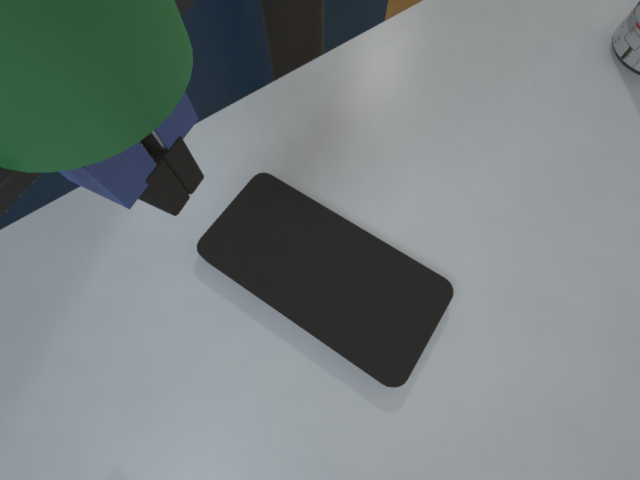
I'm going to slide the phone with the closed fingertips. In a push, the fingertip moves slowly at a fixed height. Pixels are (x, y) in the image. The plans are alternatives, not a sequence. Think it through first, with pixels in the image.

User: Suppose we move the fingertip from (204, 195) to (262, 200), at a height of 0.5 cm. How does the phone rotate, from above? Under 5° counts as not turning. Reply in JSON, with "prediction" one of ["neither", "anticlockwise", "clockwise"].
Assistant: Center of mass: (321, 269)
Looking along the push, its line passes 4.5 cm left of the center of mass.
Pushing on the left turns it clockwise.
Answer: {"prediction": "clockwise"}

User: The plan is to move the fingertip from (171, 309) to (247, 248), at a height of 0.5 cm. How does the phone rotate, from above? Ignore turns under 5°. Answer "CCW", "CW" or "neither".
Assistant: Center of mass: (321, 269)
Looking along the push, its line passes 4.2 cm left of the center of mass.
Pushing on the left turns it clockwise.
Answer: CW
